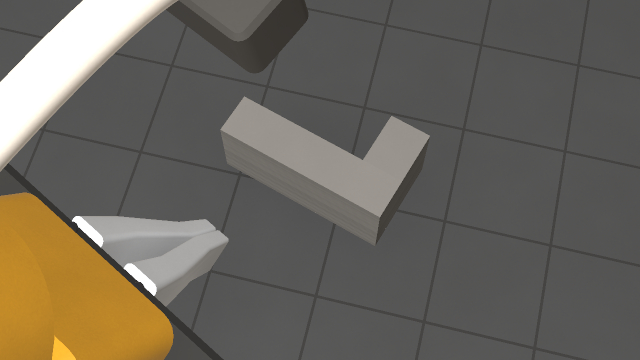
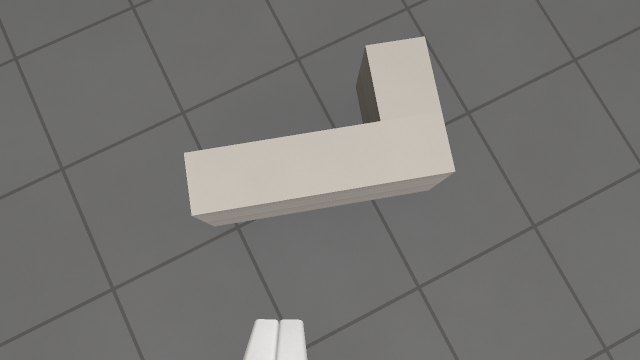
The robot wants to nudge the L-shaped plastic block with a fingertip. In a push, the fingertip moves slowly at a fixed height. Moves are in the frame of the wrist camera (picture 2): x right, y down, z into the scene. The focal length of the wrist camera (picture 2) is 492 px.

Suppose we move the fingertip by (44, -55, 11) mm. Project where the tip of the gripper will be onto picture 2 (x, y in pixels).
(409, 170)

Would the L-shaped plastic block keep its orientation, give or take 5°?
No.

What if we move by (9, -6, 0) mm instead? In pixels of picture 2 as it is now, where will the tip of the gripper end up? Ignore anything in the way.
(306, 321)

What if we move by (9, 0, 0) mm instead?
(305, 341)
